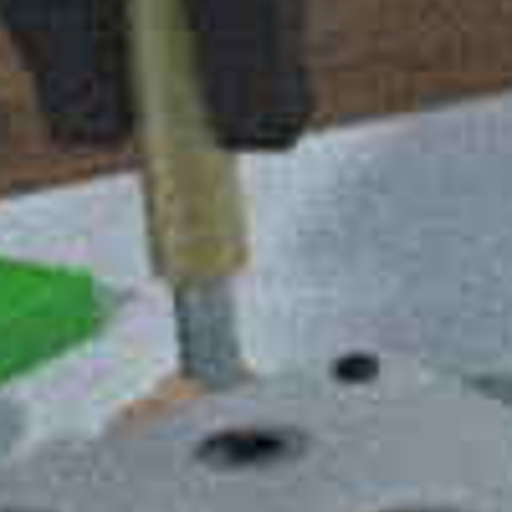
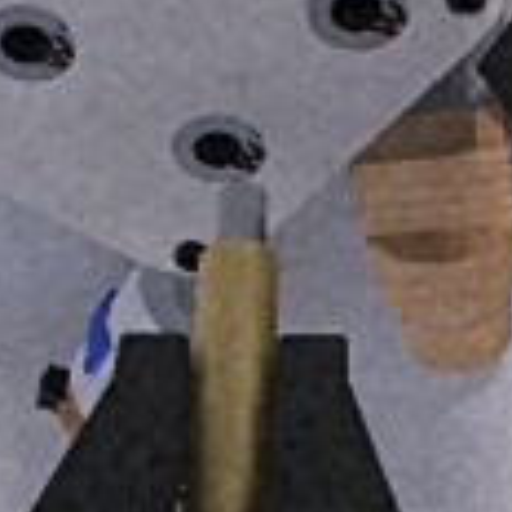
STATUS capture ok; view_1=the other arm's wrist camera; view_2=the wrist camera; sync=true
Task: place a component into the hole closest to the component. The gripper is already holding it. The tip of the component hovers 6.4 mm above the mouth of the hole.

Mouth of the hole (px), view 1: (252, 446)
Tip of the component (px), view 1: (213, 380)
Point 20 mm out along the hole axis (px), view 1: (230, 242)
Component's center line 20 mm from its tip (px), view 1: (189, 172)
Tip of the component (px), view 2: (244, 191)
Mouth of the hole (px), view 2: (218, 149)
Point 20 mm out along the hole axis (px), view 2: (208, 282)
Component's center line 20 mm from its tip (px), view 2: (236, 331)
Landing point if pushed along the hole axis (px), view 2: (246, 151)
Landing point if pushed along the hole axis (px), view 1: (220, 444)

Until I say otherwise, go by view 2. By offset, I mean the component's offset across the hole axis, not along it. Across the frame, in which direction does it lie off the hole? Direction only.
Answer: right

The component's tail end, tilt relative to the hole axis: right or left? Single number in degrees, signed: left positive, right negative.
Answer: 0
